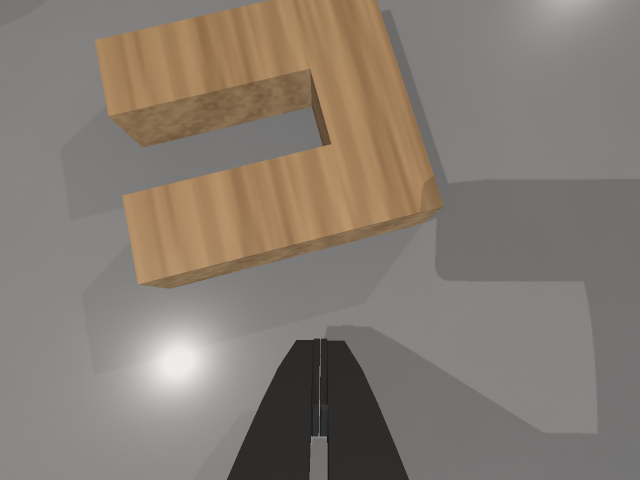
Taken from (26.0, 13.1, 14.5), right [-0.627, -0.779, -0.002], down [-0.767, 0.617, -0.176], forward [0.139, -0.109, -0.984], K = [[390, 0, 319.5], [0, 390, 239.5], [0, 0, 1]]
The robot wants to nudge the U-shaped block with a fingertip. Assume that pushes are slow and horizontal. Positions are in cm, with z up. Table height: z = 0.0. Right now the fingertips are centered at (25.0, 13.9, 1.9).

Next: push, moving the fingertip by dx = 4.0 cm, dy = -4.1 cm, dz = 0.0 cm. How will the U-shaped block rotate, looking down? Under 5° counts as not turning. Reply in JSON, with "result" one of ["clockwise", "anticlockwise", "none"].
{"result": "anticlockwise"}

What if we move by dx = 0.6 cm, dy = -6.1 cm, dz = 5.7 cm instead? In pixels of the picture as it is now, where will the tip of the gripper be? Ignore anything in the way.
(553, 147)

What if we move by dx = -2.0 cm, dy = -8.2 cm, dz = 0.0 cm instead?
(553, 239)
